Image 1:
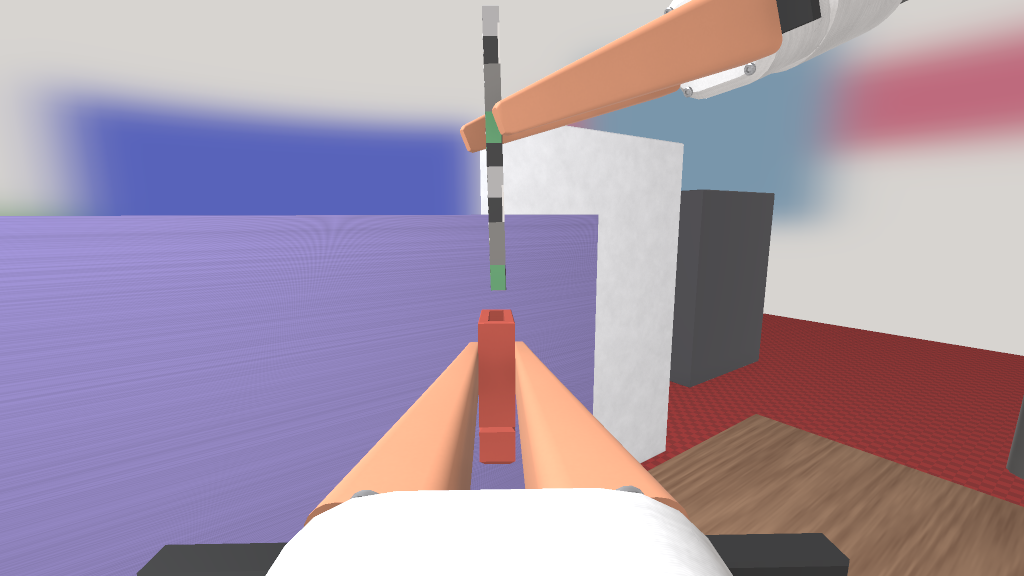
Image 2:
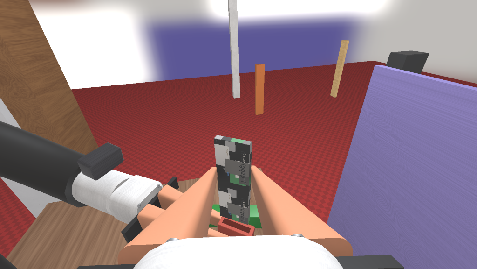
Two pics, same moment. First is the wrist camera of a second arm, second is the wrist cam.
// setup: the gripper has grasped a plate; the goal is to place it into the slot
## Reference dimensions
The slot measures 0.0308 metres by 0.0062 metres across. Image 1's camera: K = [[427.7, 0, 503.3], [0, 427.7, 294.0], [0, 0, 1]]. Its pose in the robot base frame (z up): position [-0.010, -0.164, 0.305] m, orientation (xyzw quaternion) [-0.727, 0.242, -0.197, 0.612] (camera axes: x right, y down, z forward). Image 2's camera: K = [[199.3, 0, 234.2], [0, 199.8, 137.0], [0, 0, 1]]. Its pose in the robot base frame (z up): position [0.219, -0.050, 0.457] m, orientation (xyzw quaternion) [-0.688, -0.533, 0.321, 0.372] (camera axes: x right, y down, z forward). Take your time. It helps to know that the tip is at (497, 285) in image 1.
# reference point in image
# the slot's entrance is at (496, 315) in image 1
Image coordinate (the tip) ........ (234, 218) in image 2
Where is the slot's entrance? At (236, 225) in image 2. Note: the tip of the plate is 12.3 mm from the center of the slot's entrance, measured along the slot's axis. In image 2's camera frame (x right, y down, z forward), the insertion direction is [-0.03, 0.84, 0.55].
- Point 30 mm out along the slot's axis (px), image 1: (495, 240)
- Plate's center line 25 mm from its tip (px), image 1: (495, 221)
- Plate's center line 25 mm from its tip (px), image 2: (234, 201)
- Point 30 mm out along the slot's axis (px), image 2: (237, 207)
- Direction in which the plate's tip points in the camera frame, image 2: [0.02, 0.86, 0.51]
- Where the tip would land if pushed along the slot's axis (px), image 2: (234, 225)
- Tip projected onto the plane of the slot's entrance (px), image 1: (497, 315)
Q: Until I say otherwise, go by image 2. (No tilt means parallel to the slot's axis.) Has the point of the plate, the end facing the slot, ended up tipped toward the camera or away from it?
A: Toward the camera
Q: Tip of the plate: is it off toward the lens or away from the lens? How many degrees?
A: Toward the lens, 2°
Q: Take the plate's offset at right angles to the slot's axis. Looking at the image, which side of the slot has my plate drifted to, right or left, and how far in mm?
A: Left, 1.9 mm
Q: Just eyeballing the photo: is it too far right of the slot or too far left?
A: It's too far left.
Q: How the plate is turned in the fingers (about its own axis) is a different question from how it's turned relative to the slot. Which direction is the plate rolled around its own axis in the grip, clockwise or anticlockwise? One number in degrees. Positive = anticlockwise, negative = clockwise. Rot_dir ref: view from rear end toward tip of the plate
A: -23
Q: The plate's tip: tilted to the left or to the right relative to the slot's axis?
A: Right
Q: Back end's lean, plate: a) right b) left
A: b
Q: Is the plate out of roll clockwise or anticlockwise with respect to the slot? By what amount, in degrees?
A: 1 deg anticlockwise
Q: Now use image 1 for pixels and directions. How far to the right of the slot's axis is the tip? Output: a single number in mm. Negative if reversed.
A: 0.6
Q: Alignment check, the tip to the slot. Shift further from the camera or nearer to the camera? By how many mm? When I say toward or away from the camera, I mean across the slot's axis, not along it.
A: 1.8 mm further
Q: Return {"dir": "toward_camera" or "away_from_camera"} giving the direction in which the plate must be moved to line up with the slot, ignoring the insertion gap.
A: {"dir": "away_from_camera"}
